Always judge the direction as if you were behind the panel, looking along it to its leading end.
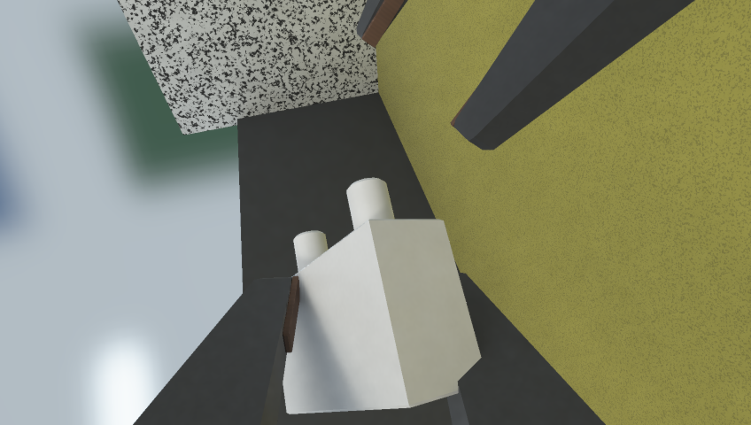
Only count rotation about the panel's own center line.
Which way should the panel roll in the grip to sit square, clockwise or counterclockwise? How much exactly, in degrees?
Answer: 30° counterclockwise
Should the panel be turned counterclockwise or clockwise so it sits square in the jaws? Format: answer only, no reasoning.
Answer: counterclockwise
